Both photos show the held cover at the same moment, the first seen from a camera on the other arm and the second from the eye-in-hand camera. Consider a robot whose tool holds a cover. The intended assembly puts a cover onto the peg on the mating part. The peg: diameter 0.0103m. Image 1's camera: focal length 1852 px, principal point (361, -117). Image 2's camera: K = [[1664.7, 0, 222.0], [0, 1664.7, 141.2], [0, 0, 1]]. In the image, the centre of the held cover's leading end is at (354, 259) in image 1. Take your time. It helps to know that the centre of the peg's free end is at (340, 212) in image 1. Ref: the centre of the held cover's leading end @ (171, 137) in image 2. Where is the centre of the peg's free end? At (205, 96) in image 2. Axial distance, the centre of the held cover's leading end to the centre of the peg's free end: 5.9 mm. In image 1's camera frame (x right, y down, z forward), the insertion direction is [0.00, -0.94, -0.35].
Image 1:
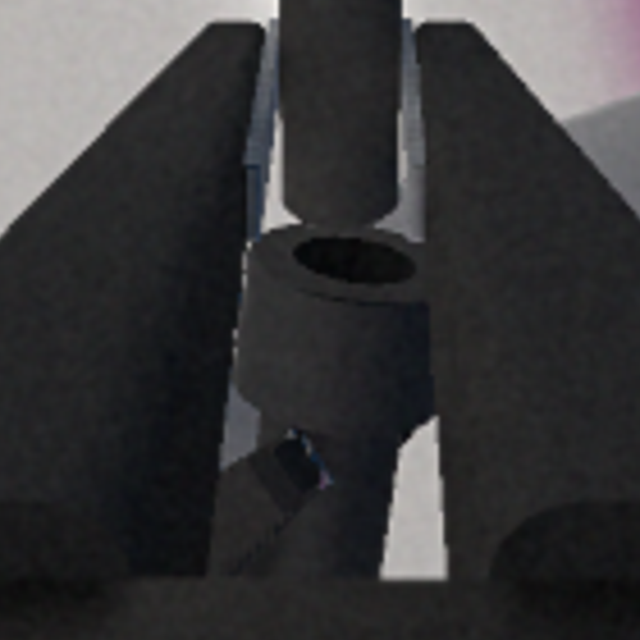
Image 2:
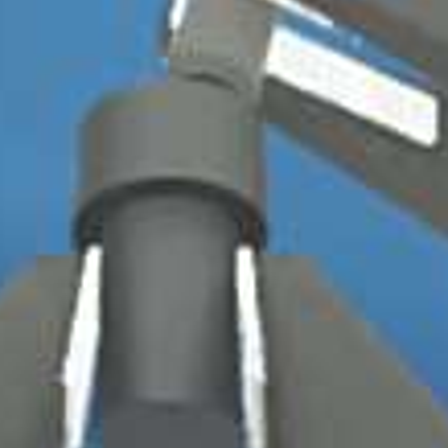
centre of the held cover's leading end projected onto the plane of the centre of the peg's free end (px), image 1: (354, 201)
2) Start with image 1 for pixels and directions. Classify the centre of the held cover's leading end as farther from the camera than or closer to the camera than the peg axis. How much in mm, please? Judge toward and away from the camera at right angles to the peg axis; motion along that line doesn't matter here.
1.8 mm farther
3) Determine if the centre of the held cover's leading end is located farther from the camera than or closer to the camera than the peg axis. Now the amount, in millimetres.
1.8 mm farther
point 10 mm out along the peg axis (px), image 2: (182, 173)
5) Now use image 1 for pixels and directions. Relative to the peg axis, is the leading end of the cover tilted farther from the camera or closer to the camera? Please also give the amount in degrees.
11° farther
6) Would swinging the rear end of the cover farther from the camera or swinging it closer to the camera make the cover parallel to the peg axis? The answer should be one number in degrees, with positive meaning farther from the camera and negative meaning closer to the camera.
11
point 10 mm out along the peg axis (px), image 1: (341, 311)
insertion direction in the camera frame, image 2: [0.22, -0.77, 0.59]
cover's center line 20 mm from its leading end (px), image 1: (324, 468)
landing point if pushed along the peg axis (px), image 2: (184, 93)
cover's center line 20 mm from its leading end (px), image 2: (169, 305)
